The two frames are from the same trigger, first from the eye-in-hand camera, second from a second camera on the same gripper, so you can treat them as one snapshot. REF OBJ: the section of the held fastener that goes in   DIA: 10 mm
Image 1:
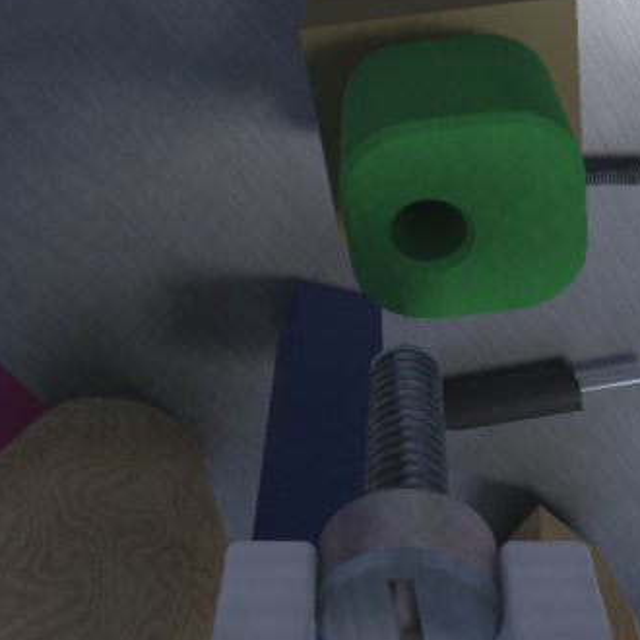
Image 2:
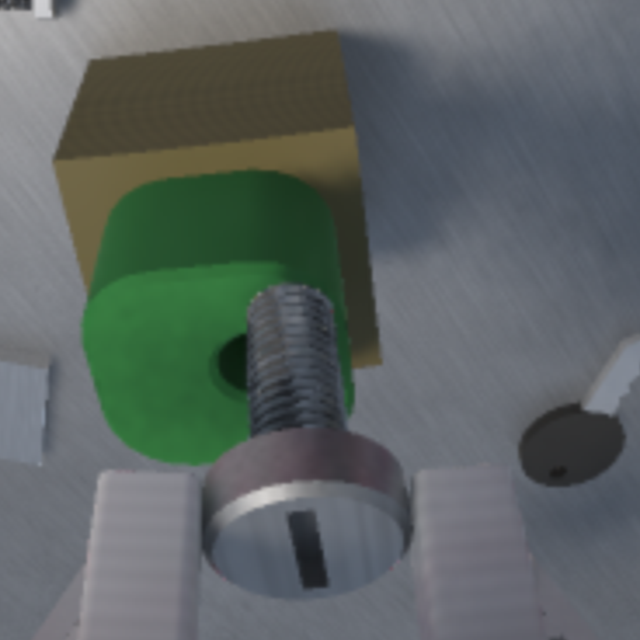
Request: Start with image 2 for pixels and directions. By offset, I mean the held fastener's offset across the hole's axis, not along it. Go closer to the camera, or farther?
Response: Farther.
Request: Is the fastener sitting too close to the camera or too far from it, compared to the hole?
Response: Too close
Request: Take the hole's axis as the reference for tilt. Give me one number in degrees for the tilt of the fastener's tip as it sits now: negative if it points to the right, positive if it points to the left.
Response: +2°
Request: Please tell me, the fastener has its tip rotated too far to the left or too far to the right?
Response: Too far to the left.
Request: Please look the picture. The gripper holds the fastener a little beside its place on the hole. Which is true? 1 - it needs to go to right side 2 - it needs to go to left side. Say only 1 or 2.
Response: 2
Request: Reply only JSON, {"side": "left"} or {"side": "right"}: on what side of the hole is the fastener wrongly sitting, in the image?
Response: {"side": "right"}
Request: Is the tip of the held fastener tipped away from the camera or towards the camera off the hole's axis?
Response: Towards
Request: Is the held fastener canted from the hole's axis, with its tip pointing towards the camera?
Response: Yes
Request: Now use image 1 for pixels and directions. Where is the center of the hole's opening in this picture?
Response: (428, 236)
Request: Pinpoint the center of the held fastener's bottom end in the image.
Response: (405, 370)
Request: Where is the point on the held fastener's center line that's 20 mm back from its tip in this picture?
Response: (407, 502)
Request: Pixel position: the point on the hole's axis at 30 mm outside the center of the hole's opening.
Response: (447, 425)
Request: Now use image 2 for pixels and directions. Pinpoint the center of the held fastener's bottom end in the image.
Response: (289, 313)
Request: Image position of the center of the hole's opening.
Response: (259, 368)
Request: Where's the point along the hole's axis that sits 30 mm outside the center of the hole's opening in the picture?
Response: (259, 544)
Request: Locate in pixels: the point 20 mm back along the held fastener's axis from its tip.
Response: (299, 444)
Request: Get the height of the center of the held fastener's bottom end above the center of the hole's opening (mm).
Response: 8.7
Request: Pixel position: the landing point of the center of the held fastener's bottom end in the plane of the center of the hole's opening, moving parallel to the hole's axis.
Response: (287, 269)
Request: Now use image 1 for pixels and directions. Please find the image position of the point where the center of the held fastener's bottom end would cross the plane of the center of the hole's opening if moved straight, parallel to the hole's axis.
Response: (402, 322)
